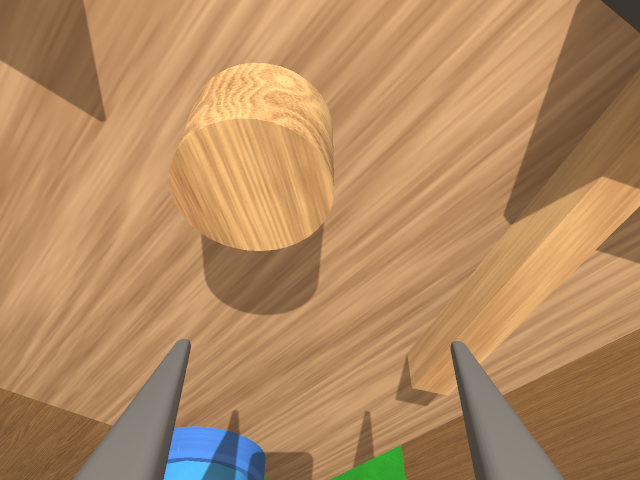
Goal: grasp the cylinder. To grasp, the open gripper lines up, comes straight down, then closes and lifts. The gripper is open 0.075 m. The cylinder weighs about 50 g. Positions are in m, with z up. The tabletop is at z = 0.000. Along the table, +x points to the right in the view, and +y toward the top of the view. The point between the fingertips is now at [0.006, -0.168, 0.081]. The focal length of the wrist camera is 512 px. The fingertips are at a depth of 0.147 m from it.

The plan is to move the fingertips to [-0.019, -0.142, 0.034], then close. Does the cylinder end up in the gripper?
Yes.

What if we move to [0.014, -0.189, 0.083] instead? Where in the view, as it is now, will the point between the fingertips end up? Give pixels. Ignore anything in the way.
[346, 389]

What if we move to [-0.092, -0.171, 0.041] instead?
[42, 252]

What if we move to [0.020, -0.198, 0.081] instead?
[363, 400]

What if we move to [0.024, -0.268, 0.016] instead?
[357, 356]
